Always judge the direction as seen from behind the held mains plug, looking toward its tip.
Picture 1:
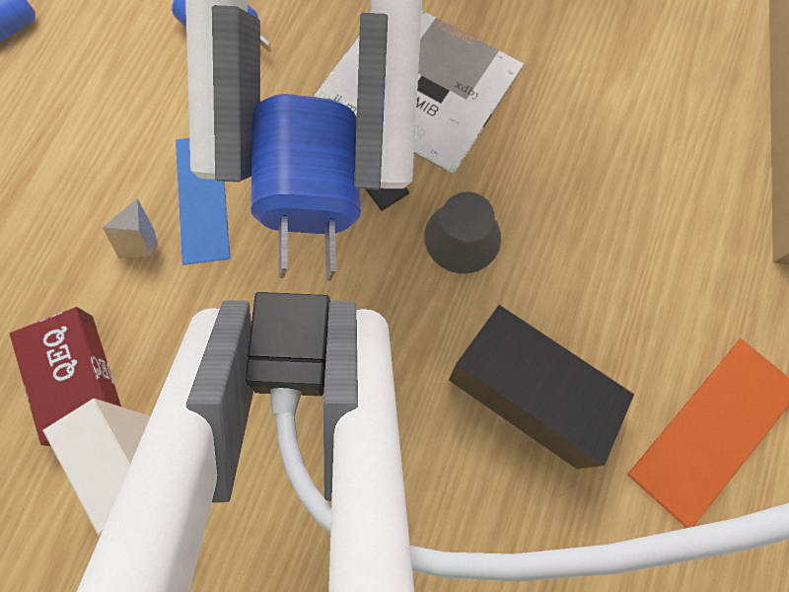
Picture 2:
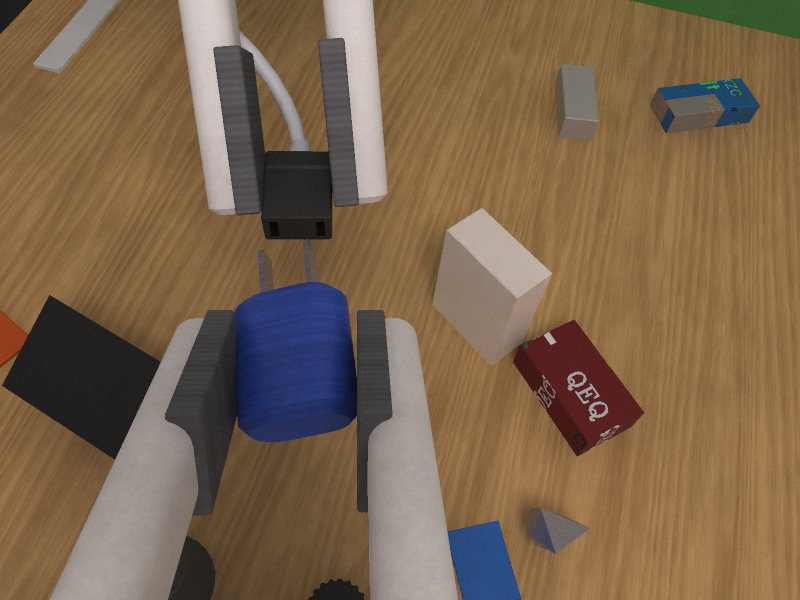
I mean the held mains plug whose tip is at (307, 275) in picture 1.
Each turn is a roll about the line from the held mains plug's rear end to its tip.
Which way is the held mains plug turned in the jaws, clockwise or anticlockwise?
anticlockwise
